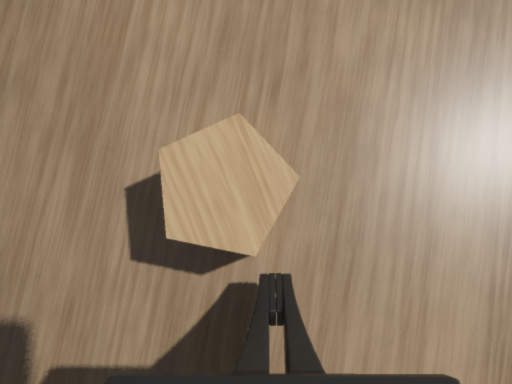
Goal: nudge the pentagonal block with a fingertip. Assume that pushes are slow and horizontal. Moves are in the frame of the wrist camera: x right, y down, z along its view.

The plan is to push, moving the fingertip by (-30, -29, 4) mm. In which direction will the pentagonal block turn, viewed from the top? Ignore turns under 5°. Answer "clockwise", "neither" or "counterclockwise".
clockwise
